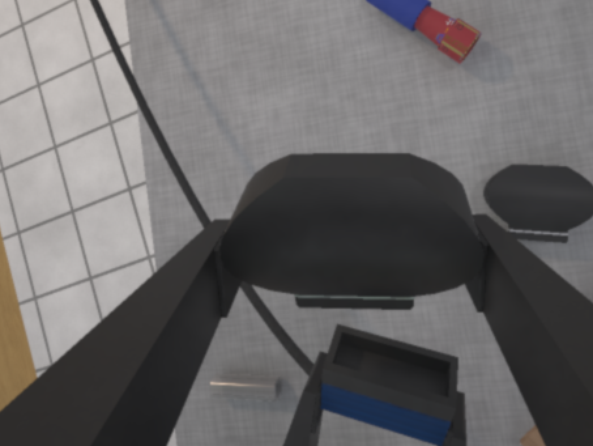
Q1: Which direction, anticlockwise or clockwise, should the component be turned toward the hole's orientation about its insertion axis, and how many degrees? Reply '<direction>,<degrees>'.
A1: clockwise,11
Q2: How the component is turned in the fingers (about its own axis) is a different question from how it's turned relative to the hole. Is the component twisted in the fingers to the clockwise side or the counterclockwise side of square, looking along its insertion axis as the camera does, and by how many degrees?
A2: the clockwise side, 4 degrees
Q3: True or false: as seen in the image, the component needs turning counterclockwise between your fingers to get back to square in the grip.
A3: True
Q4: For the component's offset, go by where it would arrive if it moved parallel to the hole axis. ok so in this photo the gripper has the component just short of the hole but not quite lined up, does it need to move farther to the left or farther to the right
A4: farther to the right
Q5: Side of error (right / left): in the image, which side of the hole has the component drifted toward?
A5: Left
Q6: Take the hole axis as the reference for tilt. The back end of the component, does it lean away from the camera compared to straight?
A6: Yes
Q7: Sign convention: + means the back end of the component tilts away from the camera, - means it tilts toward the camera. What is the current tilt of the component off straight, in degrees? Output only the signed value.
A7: +2
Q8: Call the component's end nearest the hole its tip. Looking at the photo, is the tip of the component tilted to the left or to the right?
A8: To the right.
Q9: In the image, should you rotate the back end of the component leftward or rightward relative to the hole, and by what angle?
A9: Rightward, 6°
